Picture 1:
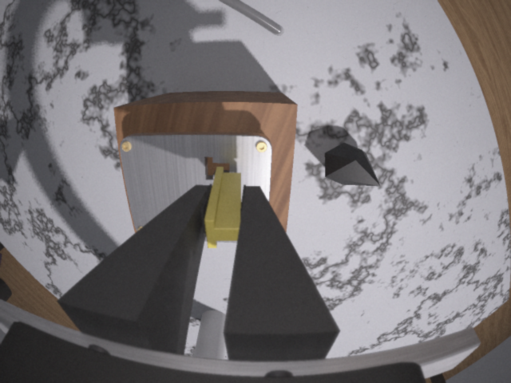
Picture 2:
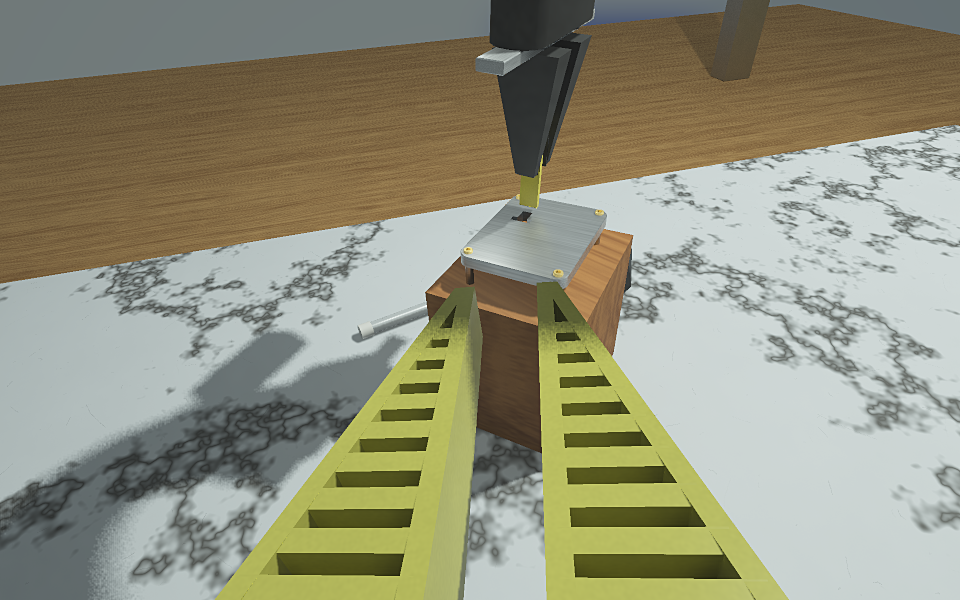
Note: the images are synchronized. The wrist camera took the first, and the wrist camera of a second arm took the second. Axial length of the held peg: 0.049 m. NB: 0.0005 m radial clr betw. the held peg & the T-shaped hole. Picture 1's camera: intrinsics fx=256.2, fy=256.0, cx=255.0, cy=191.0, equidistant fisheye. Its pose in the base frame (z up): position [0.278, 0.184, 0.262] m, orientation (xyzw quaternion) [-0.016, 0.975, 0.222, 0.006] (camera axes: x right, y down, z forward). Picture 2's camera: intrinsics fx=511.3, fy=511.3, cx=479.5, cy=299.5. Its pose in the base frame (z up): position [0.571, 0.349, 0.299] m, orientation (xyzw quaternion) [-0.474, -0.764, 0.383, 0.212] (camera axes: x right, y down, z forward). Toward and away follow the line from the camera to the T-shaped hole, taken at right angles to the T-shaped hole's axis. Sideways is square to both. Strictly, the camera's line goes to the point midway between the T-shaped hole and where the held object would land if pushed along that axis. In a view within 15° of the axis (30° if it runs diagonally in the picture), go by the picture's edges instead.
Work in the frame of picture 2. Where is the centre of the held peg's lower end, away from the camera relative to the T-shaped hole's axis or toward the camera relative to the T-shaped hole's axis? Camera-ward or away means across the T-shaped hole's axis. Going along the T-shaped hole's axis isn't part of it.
away

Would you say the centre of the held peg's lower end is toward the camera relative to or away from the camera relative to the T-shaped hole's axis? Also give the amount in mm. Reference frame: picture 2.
away, 5.9 mm

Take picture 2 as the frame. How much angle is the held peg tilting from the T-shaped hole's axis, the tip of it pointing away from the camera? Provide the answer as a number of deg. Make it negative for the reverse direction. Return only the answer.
-3

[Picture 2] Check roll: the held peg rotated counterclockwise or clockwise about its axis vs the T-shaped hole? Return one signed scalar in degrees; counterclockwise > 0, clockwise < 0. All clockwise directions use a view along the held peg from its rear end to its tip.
+1

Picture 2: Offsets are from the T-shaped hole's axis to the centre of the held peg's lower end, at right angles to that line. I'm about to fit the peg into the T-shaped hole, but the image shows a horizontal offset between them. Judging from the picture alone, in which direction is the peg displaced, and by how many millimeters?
Right, 4.7 mm.

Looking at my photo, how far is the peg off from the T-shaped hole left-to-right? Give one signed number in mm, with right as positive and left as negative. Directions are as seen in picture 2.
+4.7 mm
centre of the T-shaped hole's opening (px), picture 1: [217, 168]
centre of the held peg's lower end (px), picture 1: [229, 177]
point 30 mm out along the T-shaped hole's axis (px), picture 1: [206, 193]
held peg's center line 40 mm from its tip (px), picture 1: [224, 221]
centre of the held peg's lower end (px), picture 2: [531, 203]
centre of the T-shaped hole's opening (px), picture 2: [523, 216]
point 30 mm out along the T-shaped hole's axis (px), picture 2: [524, 173]
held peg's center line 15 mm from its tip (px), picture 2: [533, 181]
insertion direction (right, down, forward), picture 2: [0.04, 0.79, 0.62]
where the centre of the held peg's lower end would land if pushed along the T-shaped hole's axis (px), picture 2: [531, 212]
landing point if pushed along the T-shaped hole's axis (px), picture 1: [230, 172]
